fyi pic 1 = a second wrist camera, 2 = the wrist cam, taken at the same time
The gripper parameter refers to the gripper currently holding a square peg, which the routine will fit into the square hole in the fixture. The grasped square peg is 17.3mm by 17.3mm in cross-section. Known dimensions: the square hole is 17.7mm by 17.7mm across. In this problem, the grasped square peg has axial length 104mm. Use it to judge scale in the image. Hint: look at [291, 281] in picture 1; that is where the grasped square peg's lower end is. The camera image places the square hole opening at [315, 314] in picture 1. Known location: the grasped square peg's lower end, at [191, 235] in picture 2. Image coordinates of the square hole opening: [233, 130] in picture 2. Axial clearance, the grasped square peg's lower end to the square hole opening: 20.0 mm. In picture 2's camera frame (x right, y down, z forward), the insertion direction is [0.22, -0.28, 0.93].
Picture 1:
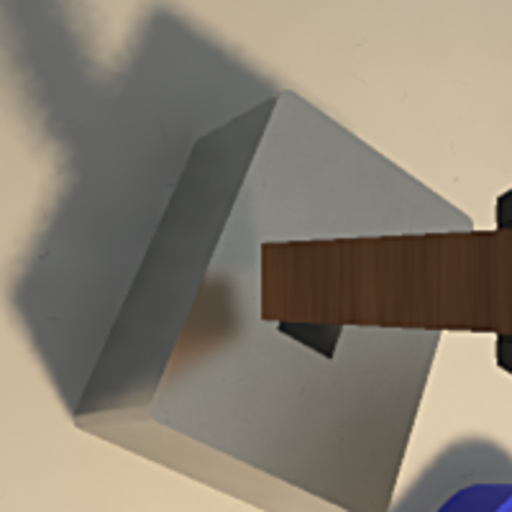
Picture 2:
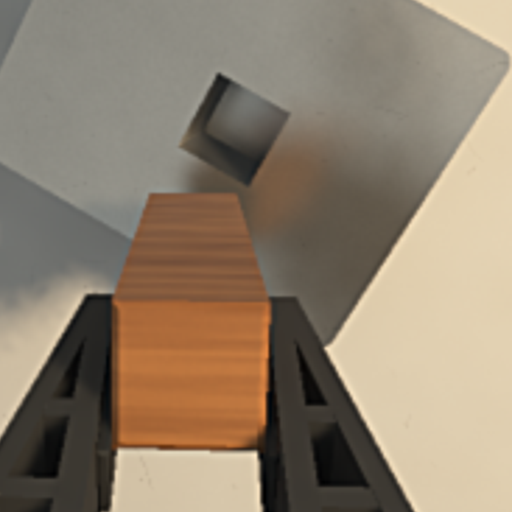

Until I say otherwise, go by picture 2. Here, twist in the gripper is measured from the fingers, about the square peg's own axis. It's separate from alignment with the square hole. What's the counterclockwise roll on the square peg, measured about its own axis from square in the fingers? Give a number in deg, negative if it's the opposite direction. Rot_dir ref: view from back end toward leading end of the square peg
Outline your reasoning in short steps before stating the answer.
Across its leading end, its midline runs from [153, 235] to [230, 236]
Square in the fingers, that would run from [153, 235] to [230, 236]
So it's rolled about 0°
Answer: 0
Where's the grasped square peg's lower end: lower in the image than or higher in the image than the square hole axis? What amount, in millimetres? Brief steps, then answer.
Leading end at [191, 235], square hole at [233, 130]
Gap along the axis ≈ 20.0 mm
Pushed straight in, it lands at [205, 219]
Its miss has a component of 90.3 px toward the bottom of the picture
Scale that way ≈ 4.66 px/mm
Offset = 90.3 / 4.66 = 19.4 mm
Answer: 19.4 mm lower
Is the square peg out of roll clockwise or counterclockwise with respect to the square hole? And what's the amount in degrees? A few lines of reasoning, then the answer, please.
Across its leading end, its midline runs from [153, 235] to [230, 236]
Matched to the square hole, that would run from [158, 217] to [225, 254]
So it's rolled about 28° counterclockwise
Answer: 28° counterclockwise
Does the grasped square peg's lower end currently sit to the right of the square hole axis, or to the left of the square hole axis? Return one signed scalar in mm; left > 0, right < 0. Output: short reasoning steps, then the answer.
Leading end at [191, 235], square hole at [233, 130]
Gap along the axis ≈ 20.0 mm
Pushed straight in, it lands at [205, 219]
Its miss has a component of 25.1 px left
Scale that way ≈ 4.61 px/mm
Offset = 25.1 / 4.61 = 5.4 mm
Answer: 5.4
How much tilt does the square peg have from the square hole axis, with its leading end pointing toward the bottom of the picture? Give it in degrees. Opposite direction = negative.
1
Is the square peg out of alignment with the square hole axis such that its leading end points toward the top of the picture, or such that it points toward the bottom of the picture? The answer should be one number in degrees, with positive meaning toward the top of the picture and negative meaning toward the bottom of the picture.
-1
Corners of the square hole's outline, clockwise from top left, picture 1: [299, 267], [352, 299], [331, 360], [276, 329]
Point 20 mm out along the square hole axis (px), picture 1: [361, 303]
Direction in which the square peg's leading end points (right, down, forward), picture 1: [-0.64, 0.00, 0.77]
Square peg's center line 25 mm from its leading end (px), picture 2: [191, 256]
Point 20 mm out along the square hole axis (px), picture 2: [221, 138]
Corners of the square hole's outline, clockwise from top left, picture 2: [218, 72], [291, 113], [248, 187], [177, 146]
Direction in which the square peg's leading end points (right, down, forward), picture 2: [0.08, -0.27, 0.96]
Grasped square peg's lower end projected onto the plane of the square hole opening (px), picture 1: [247, 293]
